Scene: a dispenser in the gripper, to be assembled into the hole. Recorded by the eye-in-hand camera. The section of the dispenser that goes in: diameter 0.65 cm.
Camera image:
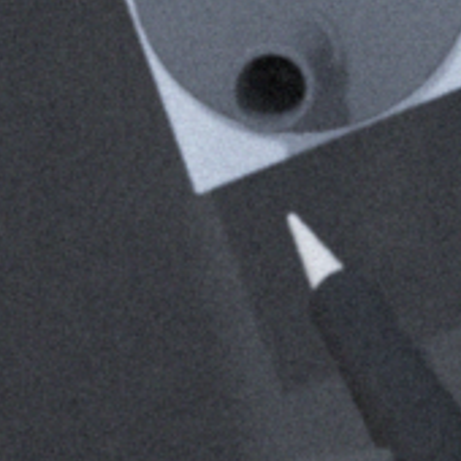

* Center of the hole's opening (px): [270, 89]
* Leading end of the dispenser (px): [292, 218]
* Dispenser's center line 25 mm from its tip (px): [313, 254]
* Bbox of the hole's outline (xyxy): [234, 53, 306, 125]
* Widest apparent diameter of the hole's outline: 74 px
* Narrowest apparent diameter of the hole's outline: 70 px
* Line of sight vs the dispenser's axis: 17 degrees
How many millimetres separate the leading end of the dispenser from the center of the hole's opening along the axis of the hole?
Hard to tell when looking along the axis: about 0 to 13 mm. A look from the side would settle it.
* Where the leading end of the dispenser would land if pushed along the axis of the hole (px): [293, 214]
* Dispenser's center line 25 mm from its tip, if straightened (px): [277, 260]
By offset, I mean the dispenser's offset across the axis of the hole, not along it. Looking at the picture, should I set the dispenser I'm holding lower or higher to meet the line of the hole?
higher
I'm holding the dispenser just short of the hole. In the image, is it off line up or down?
down
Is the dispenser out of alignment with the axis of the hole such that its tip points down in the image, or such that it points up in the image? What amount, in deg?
1 degree down
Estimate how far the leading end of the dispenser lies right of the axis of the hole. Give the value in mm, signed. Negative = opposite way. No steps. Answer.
4.9
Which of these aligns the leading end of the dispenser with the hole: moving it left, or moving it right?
Left
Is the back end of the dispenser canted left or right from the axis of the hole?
Right
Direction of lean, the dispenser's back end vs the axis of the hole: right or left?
Right
